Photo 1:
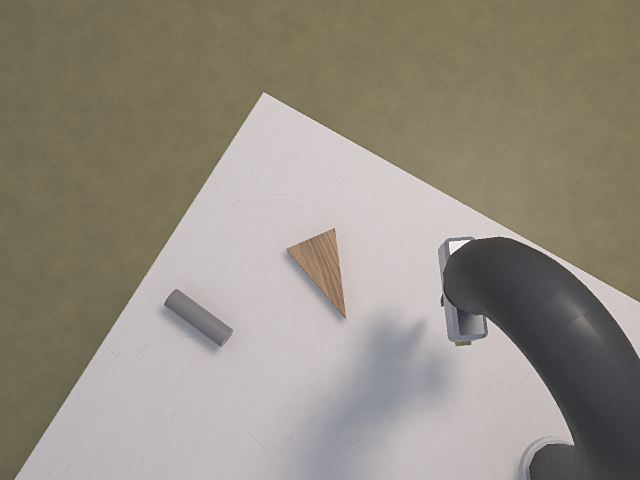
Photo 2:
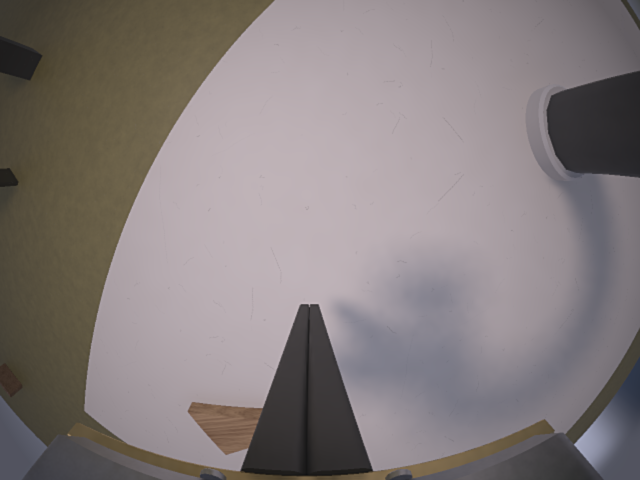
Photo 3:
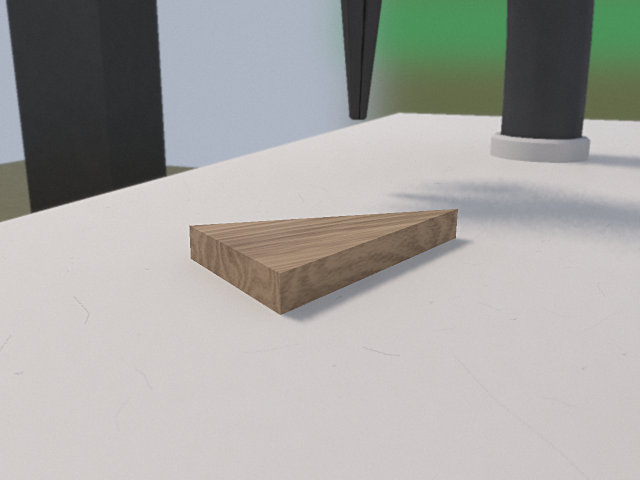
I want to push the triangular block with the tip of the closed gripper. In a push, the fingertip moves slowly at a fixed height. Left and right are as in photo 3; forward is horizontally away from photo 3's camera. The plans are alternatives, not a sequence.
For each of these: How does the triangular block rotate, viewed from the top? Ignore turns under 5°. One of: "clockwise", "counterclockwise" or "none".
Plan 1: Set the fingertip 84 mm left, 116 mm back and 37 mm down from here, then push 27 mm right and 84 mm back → counterclockwise
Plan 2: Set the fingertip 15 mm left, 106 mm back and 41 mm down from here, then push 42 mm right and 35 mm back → clockwise
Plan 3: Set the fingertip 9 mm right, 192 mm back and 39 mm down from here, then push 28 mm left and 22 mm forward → none
